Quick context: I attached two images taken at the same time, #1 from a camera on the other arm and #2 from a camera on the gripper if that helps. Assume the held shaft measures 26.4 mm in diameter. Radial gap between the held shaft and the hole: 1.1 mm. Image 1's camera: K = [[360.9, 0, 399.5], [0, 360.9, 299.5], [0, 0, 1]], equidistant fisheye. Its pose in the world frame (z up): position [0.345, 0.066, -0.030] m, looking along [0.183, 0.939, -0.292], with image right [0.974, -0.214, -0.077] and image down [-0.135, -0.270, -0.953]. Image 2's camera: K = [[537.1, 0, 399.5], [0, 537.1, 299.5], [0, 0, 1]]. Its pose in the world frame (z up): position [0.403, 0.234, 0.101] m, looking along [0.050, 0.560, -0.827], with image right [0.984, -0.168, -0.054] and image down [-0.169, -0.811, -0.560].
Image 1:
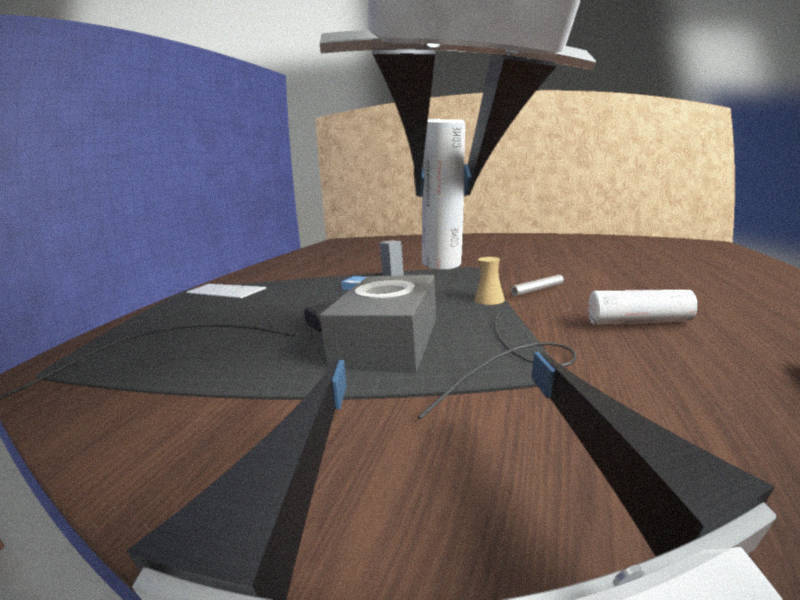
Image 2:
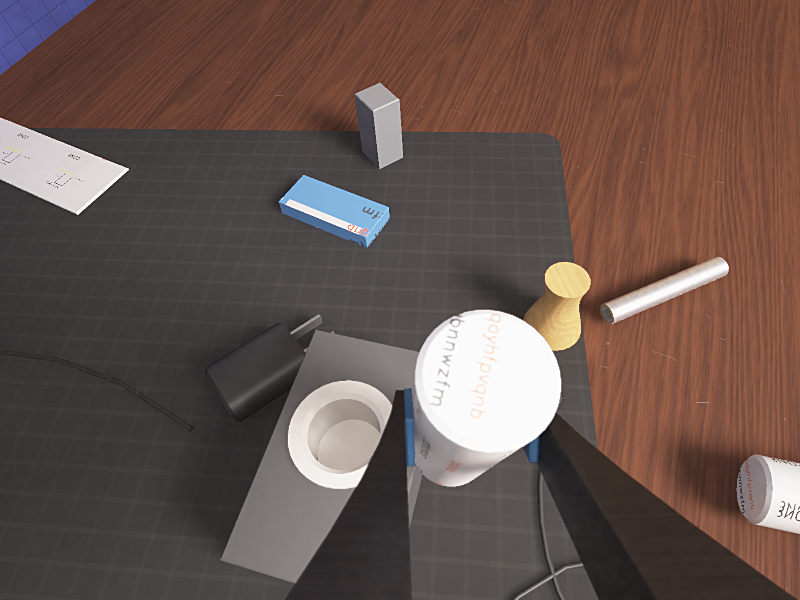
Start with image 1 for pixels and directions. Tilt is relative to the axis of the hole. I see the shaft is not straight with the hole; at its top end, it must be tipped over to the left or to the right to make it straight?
It must be tipped to the left.
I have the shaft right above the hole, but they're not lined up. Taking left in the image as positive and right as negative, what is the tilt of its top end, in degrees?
-3.2°
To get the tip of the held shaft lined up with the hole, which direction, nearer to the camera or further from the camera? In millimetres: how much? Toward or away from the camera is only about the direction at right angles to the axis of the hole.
Further, 9.8 mm
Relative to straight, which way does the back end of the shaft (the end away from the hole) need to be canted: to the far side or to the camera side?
Far side
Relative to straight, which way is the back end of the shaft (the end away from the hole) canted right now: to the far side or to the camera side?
Camera side
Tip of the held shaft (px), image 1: (441, 263)
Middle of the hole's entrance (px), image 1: (384, 287)
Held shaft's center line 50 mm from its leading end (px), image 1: (442, 190)
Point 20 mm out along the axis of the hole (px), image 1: (382, 260)
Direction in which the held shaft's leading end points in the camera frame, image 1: [0.02, 0.88, 0.47]
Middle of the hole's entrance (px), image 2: (343, 431)
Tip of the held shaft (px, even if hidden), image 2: (449, 446)
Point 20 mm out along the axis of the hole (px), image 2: (335, 410)
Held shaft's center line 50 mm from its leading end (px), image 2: (464, 419)
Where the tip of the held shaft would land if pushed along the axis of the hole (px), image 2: (448, 461)
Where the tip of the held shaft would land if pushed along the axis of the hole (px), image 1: (442, 287)
